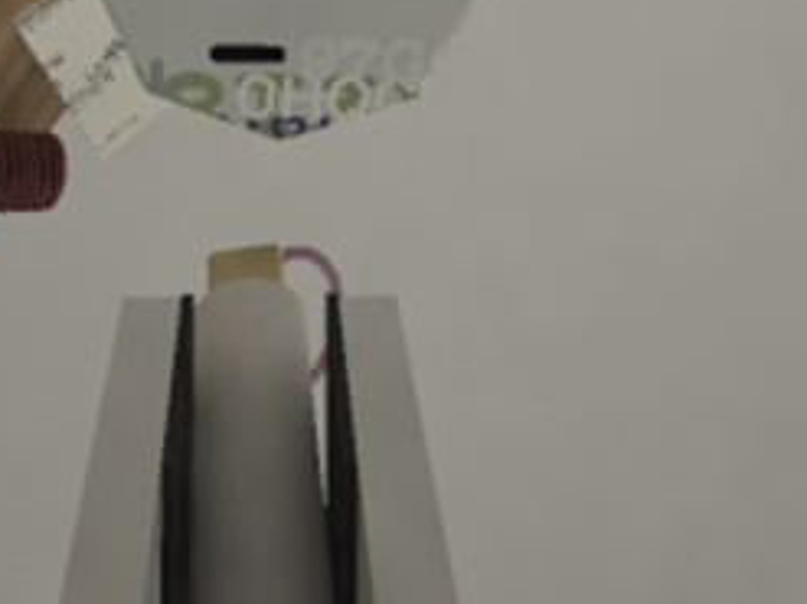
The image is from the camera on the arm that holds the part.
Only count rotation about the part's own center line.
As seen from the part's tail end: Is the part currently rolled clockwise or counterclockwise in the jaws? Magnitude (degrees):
7° counterclockwise
